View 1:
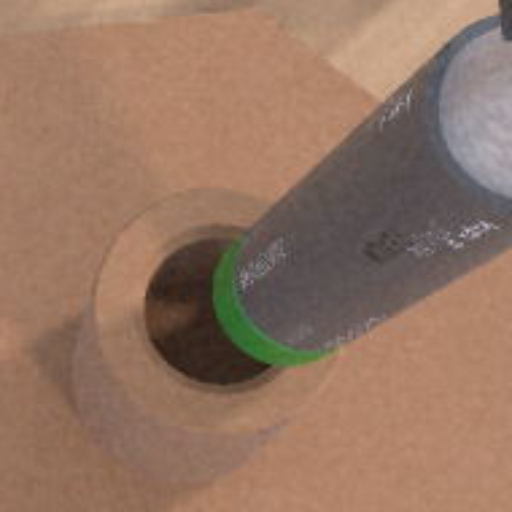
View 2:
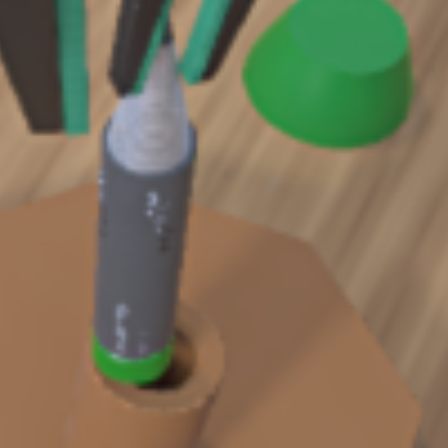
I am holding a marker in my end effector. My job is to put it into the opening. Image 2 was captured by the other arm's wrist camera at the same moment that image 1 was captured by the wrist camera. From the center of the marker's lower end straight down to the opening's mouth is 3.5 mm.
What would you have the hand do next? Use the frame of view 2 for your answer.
Tilt the marker's top 6 deg to the right and 3 deg away from the viewer, pivoting on its leading end. Shift the marker 4.7 mm to the right and 4.0 mm away from the viewer. Then push it straight in.
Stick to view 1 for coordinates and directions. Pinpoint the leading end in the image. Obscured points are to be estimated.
[282, 296]
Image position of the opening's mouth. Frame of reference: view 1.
[220, 308]
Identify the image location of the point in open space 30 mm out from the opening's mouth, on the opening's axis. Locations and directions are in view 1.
[262, 238]
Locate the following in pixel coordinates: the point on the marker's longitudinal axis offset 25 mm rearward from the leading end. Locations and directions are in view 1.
[354, 242]
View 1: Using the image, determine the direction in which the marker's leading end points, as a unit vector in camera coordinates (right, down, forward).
[-0.06, 0.21, 0.98]
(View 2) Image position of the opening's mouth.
[156, 352]
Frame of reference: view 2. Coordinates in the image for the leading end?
[131, 351]
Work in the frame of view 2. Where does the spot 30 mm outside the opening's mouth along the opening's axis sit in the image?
[184, 264]
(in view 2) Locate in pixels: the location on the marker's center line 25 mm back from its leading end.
[137, 280]
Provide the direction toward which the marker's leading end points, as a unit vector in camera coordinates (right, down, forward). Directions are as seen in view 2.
[0.07, 0.53, 0.84]
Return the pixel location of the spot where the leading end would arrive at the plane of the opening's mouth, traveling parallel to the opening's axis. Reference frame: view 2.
[128, 361]
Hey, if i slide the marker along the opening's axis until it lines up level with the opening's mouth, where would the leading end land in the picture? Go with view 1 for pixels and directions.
[277, 303]
